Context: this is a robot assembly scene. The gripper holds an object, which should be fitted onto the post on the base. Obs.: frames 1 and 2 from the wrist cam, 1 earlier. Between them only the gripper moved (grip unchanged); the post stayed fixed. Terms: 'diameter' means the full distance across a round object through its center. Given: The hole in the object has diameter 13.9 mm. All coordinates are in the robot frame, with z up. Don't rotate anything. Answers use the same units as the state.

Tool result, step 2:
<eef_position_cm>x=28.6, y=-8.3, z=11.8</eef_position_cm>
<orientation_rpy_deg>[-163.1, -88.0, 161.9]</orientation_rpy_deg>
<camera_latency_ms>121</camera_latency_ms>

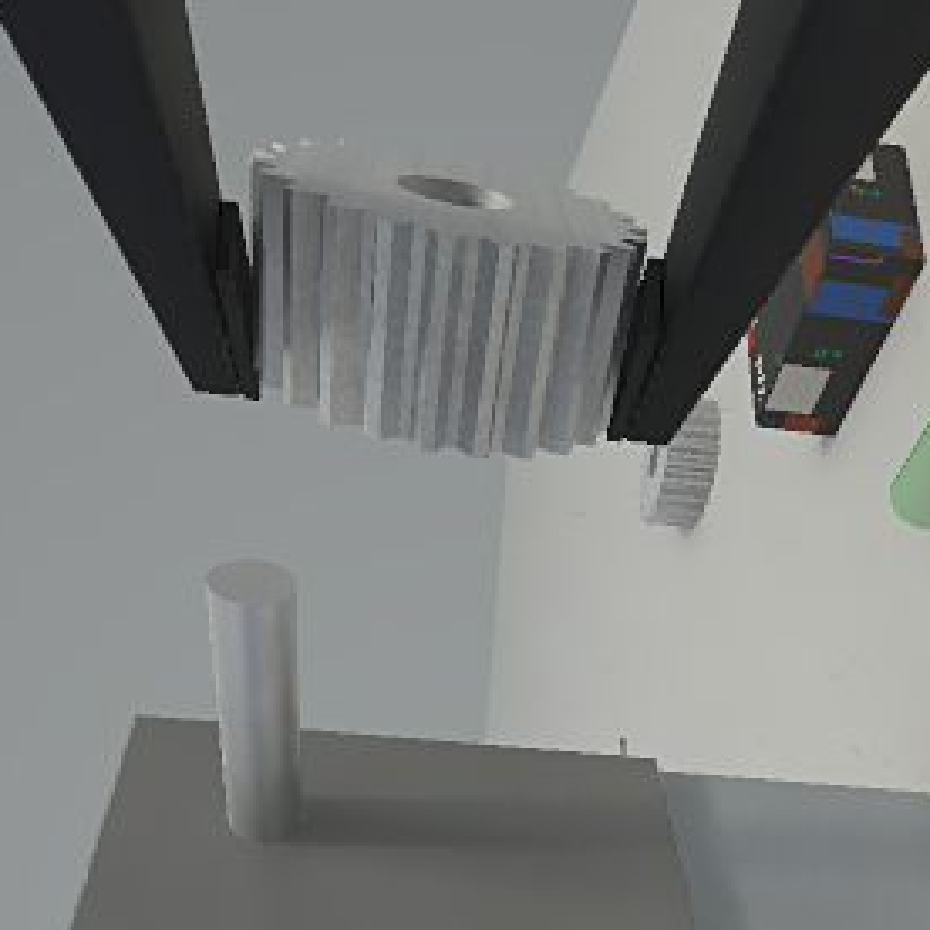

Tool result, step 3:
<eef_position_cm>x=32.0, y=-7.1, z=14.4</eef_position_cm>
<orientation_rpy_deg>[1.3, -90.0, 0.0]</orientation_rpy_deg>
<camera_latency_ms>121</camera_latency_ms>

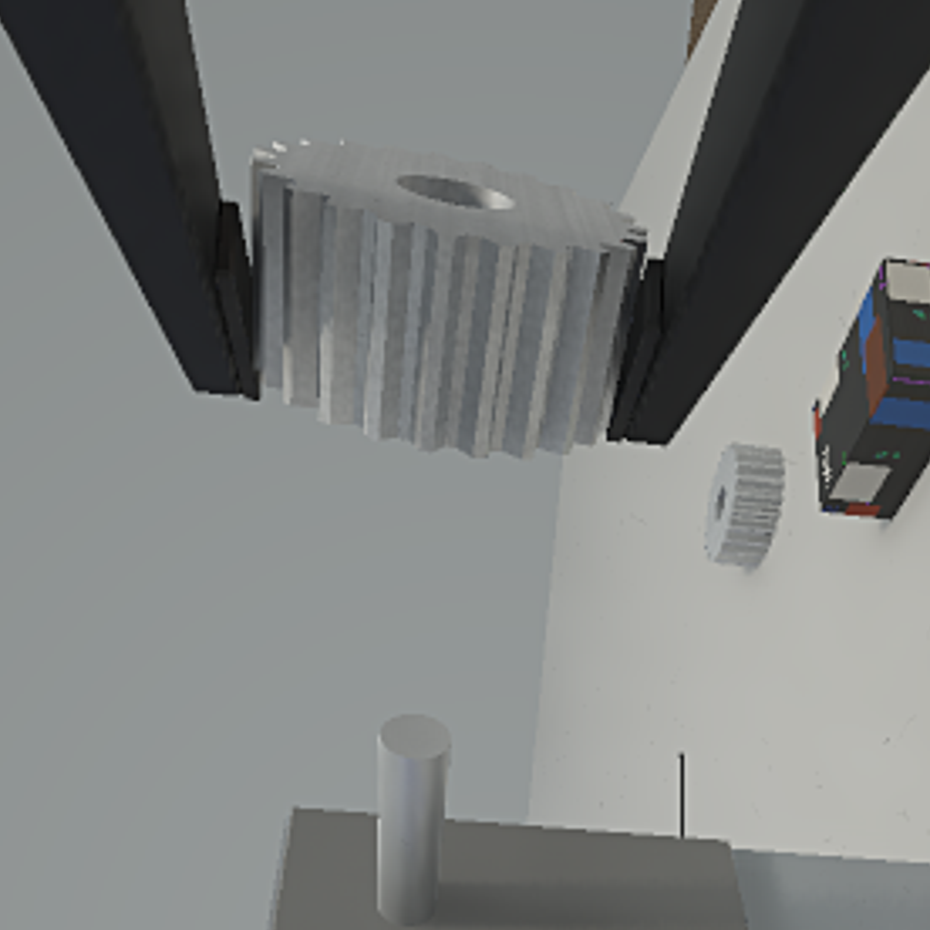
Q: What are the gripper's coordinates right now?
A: x=32.0, y=-7.1, z=14.4
